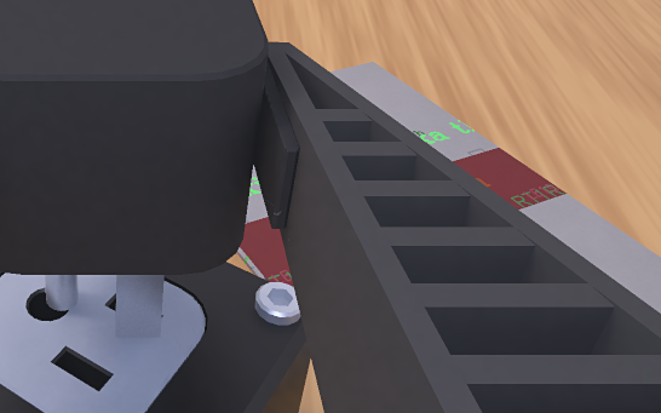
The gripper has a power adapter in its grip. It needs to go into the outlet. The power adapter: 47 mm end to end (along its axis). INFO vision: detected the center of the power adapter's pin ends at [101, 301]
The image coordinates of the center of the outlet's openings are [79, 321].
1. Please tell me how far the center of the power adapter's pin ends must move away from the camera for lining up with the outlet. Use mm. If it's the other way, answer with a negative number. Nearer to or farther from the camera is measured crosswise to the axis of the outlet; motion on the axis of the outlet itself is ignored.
-4

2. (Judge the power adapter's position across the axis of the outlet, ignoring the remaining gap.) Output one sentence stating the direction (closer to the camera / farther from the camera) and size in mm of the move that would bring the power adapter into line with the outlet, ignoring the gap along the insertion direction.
Move it 4 mm closer to the camera.

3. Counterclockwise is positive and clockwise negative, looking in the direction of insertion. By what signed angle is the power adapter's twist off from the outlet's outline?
+36°

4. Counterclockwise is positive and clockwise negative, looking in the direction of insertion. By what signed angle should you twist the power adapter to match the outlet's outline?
-36°

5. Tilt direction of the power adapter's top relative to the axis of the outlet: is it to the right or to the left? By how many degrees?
0°
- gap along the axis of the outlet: 0 mm
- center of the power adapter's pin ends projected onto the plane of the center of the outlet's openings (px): [101, 301]
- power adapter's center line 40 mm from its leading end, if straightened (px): [101, 66]
